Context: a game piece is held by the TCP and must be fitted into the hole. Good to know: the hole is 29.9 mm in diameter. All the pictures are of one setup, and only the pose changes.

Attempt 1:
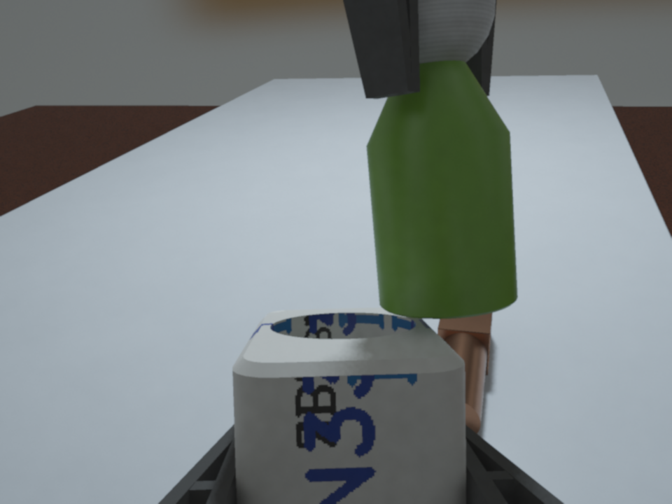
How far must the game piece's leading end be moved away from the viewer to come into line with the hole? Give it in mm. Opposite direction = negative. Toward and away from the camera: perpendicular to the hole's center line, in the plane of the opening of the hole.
0

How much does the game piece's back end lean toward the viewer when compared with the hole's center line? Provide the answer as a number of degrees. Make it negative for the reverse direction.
5.8
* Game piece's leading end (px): (447, 300)
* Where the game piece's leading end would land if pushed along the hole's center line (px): (447, 323)

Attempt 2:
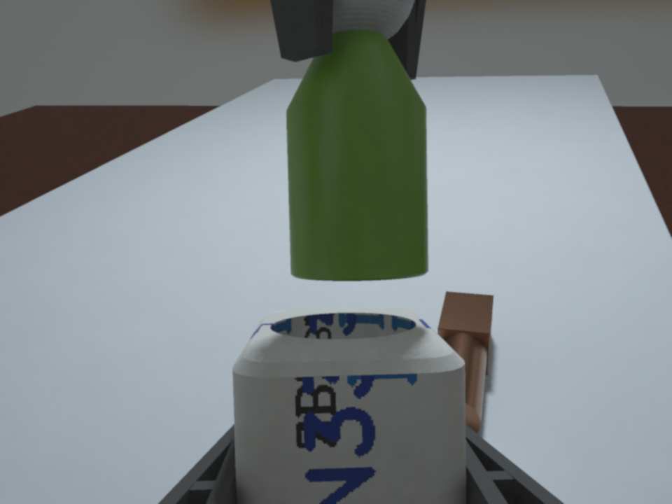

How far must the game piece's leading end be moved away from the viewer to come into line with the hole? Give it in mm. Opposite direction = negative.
3

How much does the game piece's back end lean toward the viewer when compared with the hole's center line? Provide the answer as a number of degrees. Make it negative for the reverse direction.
0.0
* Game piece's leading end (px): (359, 274)
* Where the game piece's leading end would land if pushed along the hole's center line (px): (360, 326)
